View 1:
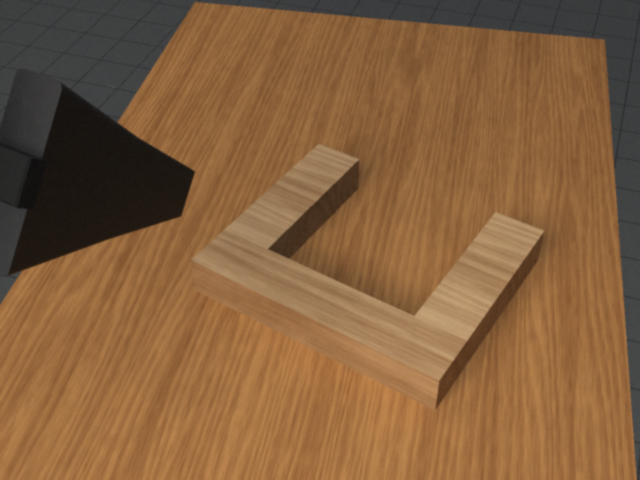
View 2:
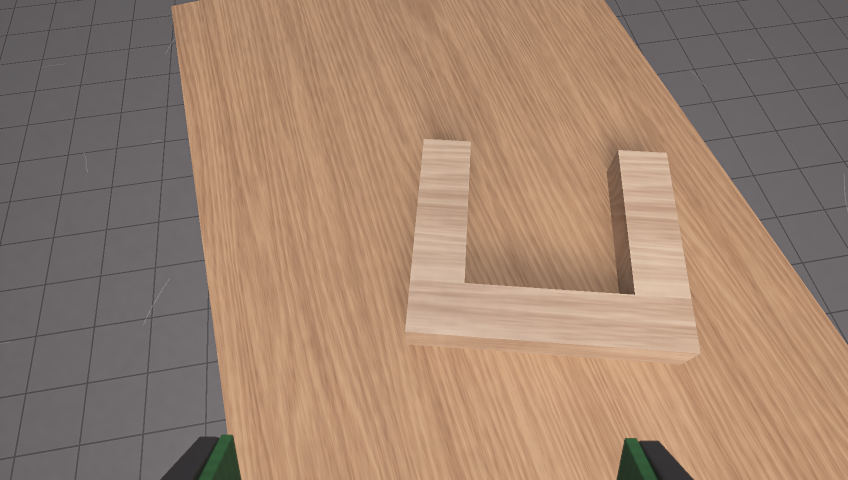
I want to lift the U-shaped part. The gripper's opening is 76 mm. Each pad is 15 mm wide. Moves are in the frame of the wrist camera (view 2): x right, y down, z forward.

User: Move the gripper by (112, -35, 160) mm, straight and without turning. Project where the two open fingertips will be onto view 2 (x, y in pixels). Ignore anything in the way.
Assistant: (569, 257) and (719, 258)

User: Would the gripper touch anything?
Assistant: Yes
